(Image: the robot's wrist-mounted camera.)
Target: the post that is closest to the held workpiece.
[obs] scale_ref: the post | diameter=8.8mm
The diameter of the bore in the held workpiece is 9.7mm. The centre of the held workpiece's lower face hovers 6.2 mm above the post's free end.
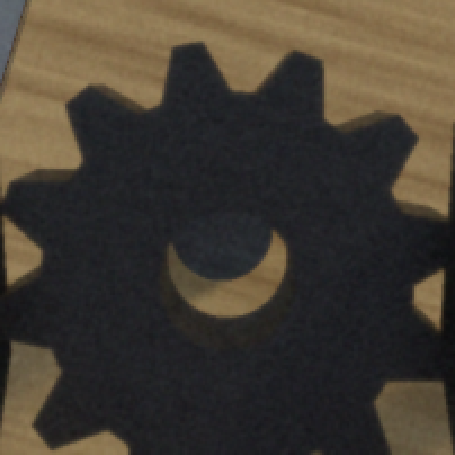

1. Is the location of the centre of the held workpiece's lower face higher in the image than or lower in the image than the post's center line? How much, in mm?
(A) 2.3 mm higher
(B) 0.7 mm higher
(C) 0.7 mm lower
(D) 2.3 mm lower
D
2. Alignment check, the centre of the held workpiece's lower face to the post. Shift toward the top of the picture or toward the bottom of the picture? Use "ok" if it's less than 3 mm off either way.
ok
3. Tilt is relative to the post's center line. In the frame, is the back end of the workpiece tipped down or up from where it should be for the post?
down
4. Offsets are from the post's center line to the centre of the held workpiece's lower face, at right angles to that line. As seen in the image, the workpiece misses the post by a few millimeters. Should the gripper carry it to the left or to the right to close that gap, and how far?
To the left, 0.6 mm
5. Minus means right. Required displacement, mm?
0.6 mm
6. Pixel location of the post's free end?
x=221, y=228
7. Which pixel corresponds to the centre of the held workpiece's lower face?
x=226, y=256
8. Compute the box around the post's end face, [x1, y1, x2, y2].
[170, 176, 272, 280]
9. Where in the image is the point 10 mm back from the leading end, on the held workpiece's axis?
x=227, y=268
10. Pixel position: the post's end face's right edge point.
x=272, y=228
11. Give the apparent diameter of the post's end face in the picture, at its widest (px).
105
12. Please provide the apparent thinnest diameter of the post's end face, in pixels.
102
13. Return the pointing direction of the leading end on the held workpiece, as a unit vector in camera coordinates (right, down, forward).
[0.00, 0.13, 0.99]
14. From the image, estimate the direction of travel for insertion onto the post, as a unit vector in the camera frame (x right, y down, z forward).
[0.03, 0.20, 0.98]
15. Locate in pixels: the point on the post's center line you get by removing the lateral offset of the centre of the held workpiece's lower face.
x=219, y=227
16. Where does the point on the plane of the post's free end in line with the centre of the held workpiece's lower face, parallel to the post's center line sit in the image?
x=228, y=255
